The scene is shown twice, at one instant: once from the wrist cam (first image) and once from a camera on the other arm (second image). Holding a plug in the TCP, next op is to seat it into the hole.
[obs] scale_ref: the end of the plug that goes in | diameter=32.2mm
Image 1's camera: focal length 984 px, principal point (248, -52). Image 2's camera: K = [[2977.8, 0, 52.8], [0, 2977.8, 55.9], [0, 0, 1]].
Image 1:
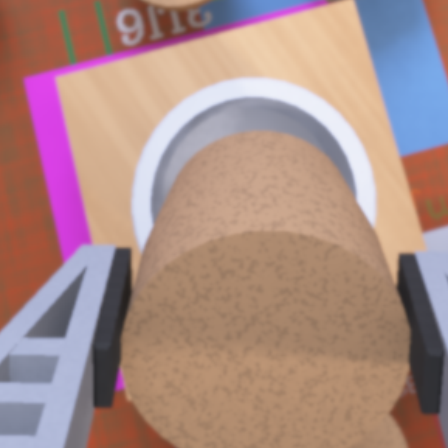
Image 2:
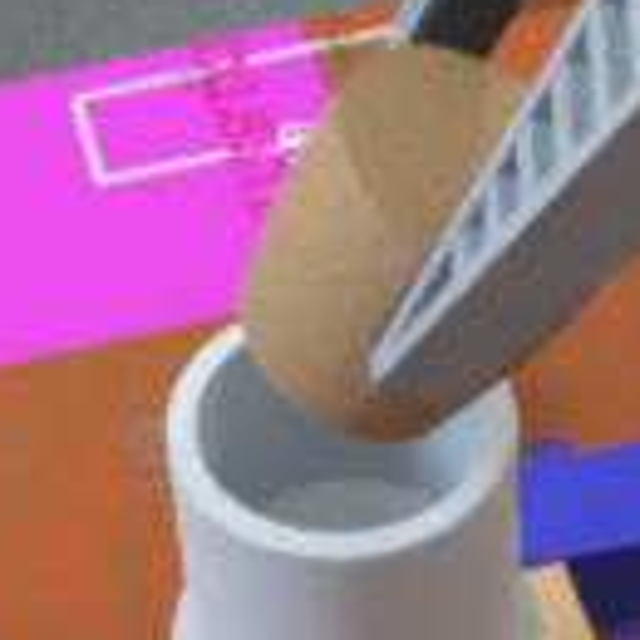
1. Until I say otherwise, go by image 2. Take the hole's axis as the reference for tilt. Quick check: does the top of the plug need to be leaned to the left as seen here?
Yes.
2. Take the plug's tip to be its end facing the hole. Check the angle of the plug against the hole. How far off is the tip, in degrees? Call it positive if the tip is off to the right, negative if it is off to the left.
-31°
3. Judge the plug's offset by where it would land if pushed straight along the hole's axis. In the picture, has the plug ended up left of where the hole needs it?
No
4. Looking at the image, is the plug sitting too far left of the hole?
No
